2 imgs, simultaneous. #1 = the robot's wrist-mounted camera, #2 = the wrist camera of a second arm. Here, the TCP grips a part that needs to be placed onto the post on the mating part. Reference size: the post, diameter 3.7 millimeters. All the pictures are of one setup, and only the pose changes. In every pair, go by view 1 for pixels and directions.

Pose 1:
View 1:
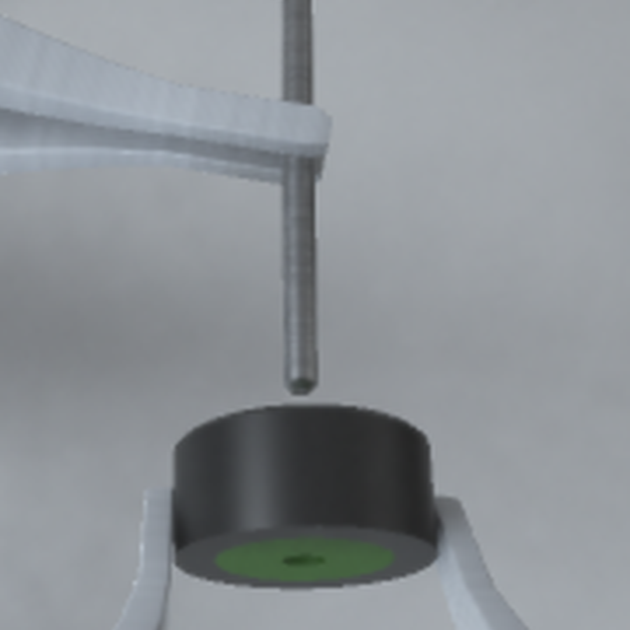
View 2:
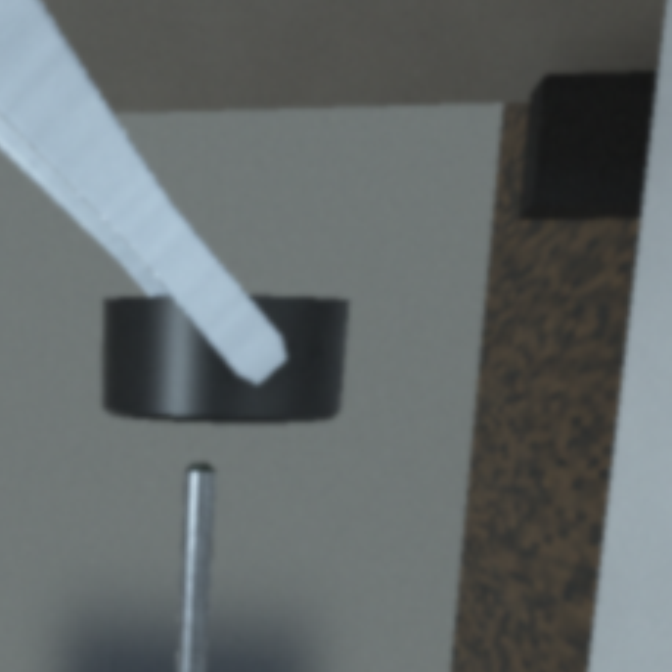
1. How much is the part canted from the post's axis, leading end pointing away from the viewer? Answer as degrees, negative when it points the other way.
-0.3
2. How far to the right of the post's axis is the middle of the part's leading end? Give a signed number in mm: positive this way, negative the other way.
0
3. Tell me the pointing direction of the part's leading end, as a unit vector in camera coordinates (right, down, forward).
[0.01, -0.93, 0.36]
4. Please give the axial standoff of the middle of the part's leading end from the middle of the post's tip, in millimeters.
5 mm

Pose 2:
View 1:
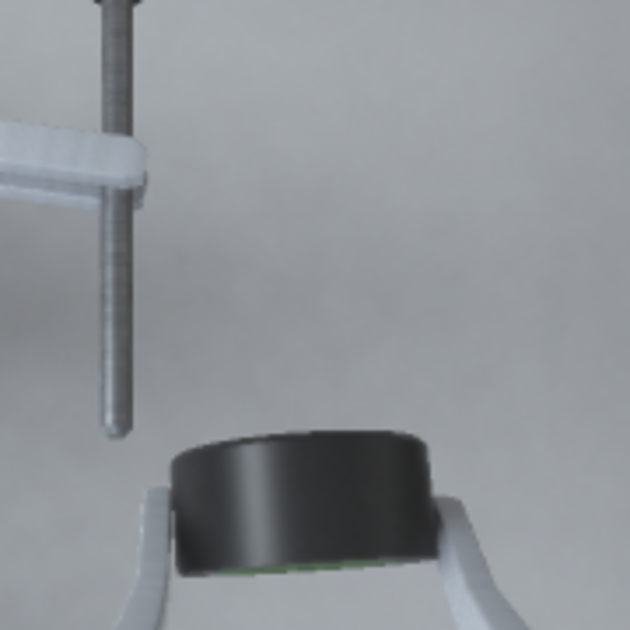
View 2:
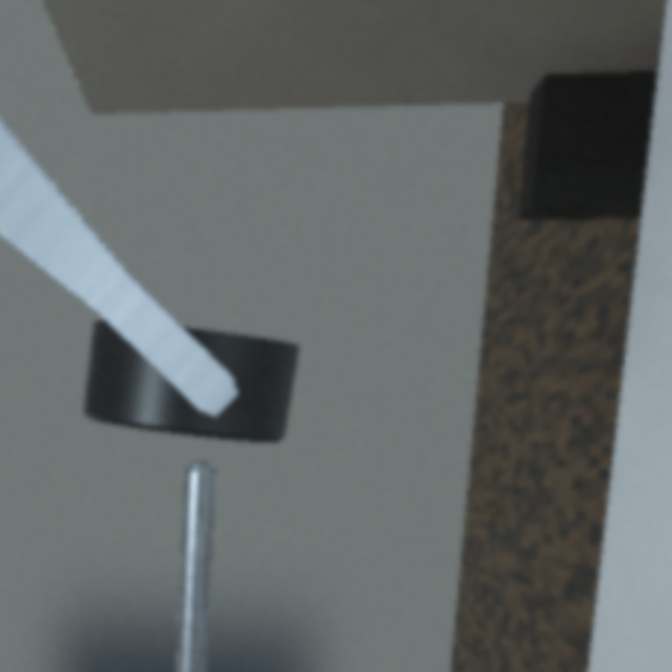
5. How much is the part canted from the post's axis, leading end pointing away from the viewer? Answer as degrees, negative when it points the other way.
-6.4
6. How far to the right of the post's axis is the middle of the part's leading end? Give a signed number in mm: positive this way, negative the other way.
19
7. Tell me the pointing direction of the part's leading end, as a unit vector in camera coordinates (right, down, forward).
[-0.06, -0.98, 0.18]
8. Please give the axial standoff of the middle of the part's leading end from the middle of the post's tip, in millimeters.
2 mm

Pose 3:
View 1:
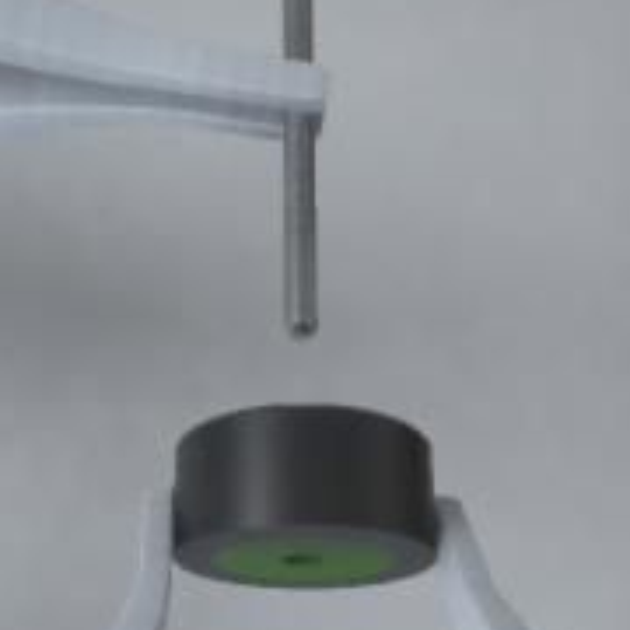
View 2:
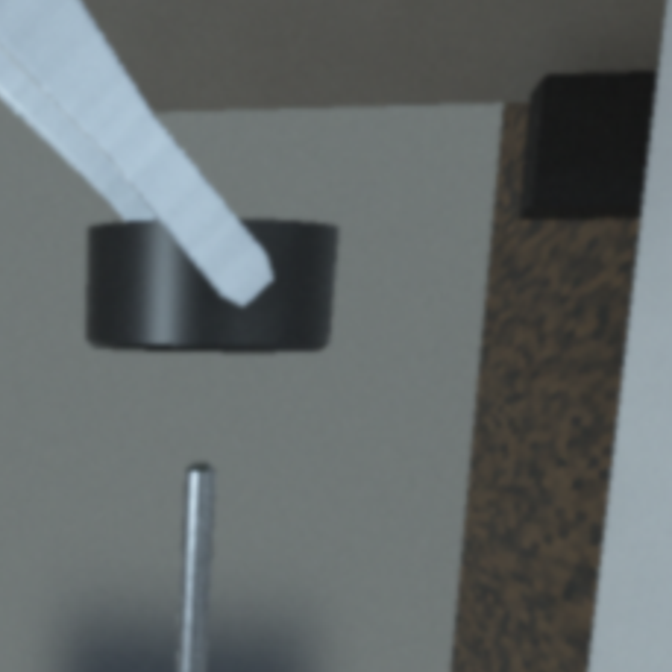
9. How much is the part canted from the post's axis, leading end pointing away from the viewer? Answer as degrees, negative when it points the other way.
0.0
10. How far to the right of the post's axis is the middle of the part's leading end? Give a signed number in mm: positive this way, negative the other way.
0
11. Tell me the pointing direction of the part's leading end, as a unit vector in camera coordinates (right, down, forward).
[0.04, -0.93, 0.36]
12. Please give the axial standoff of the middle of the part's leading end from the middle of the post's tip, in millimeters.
13 mm

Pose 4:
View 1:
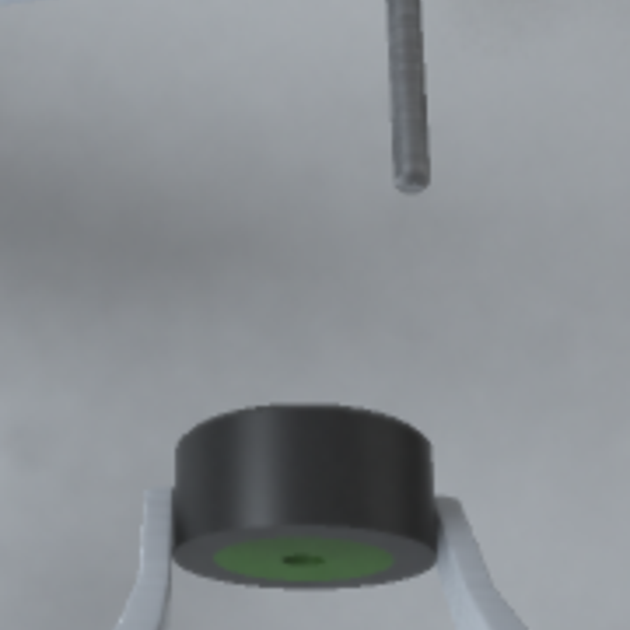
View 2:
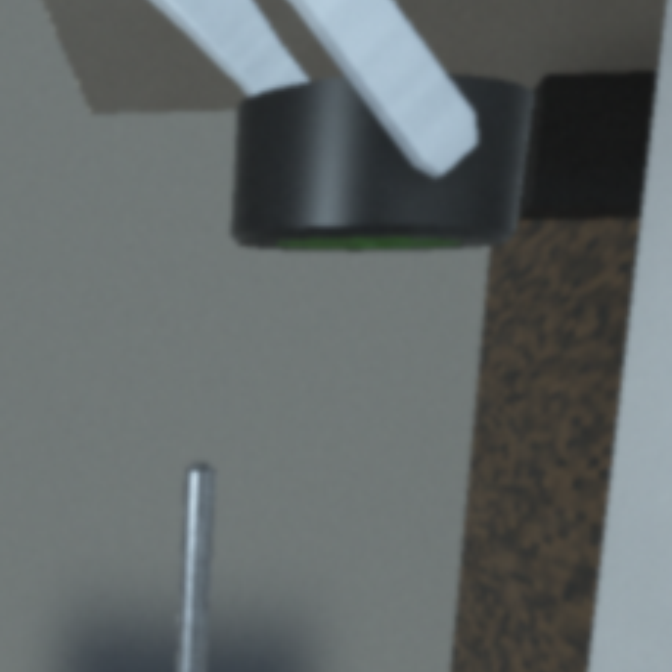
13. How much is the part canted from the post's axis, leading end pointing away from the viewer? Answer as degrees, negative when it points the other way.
0.0
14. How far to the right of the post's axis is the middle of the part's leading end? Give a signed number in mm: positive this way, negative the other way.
-12
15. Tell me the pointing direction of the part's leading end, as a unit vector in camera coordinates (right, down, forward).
[0.04, -0.93, 0.36]
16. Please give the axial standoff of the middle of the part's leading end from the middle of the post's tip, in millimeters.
23 mm

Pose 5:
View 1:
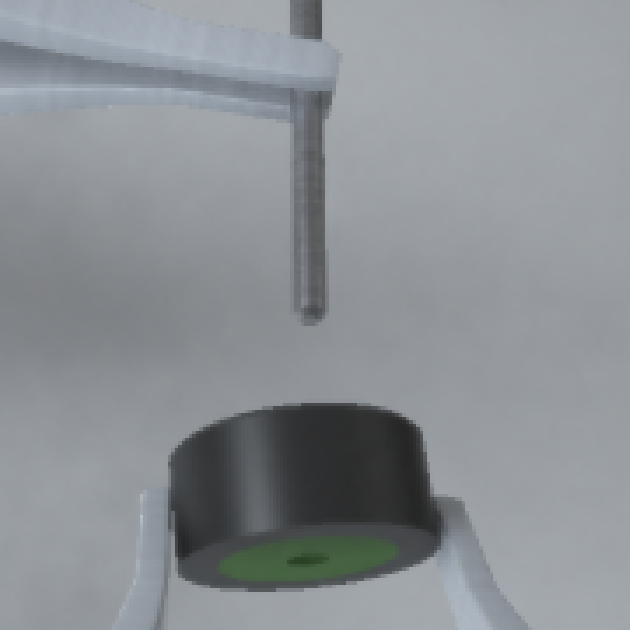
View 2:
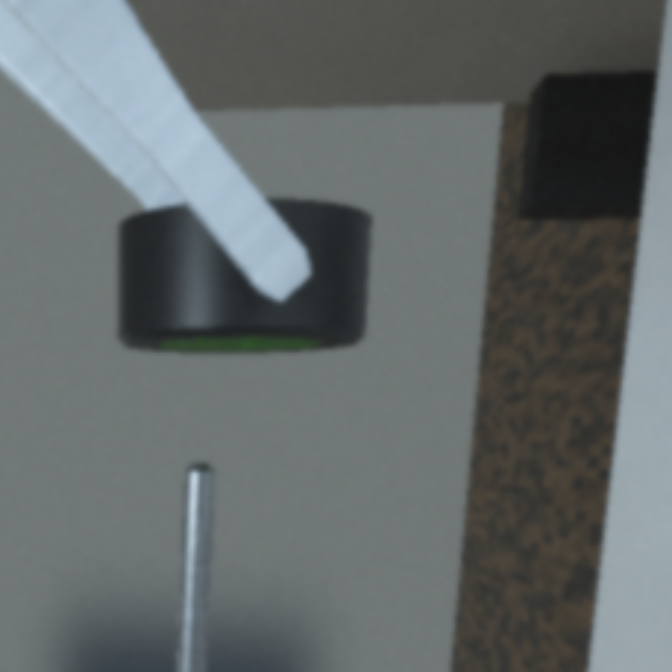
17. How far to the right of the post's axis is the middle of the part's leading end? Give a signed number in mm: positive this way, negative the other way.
-2
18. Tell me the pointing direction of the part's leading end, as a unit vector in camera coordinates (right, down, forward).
[-0.07, -0.93, 0.37]
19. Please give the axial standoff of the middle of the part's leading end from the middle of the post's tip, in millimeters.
13 mm

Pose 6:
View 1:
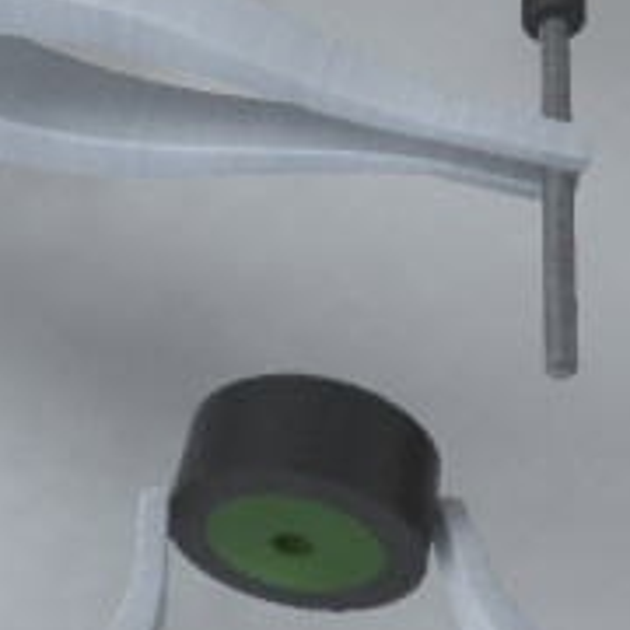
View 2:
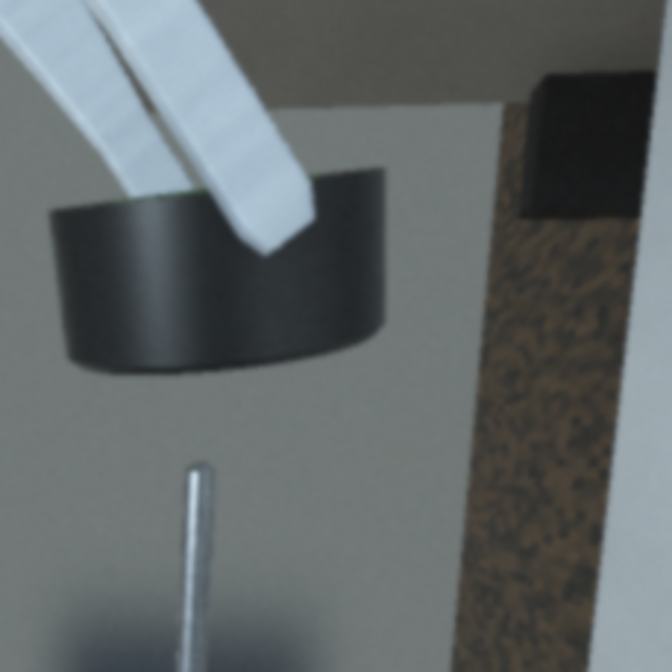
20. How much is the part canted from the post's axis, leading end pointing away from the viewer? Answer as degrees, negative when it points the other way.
8.3
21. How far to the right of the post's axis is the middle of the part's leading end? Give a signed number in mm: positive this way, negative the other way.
-26
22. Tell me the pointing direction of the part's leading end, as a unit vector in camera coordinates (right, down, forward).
[0.25, -0.79, 0.57]
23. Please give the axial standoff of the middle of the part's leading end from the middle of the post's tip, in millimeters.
14 mm
